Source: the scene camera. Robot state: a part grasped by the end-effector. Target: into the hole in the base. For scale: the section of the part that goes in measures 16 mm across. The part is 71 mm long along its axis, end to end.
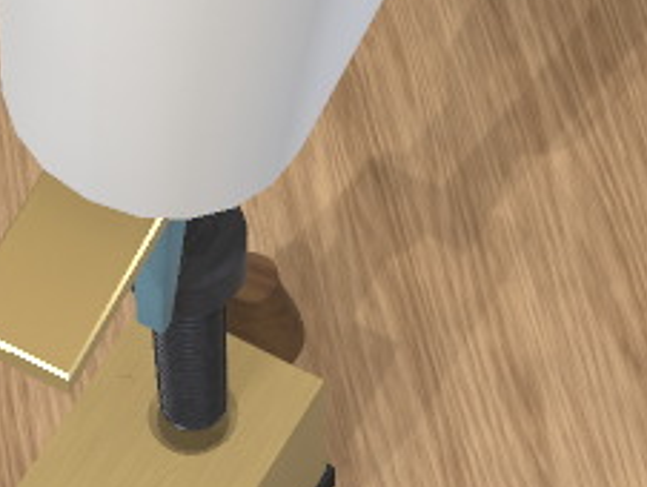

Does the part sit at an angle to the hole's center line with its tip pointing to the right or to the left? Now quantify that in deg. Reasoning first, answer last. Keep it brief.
Tip at [193, 402]
50 mm back along its center line: [186, 287]
If it were straight, that would be at [172, 289]
The difference has a component of 14.5 px to the right
At about 4.93 px/mm, that's 14.5 / 4.93 = 2.9 mm
Its rear end leans asin(2.9 / 50) = 3° that way, so its tip points to the left
Answer: 3° left
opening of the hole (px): [193, 414]
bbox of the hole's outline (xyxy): [156, 381, 229, 447]
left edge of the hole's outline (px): [156, 420]
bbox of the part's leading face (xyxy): [162, 375, 224, 430]
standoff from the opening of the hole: 4.0 mm
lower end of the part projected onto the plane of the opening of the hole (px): [194, 410]
